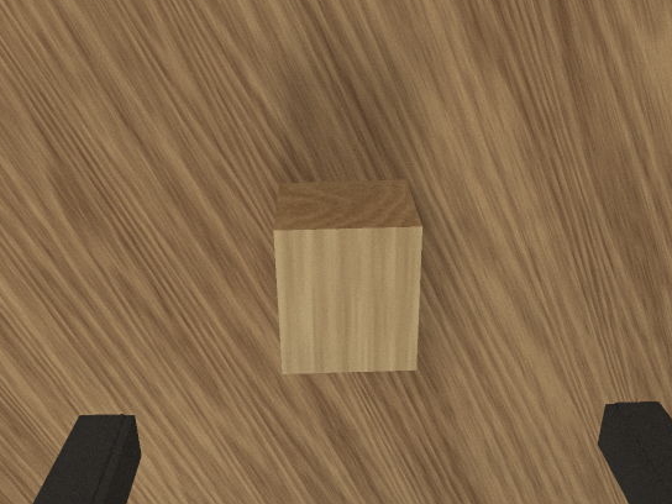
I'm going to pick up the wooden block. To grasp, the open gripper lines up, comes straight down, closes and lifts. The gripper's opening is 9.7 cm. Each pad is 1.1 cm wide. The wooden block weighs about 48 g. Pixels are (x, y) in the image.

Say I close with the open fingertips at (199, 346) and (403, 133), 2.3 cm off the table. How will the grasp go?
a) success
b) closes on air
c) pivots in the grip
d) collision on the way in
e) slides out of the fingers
e
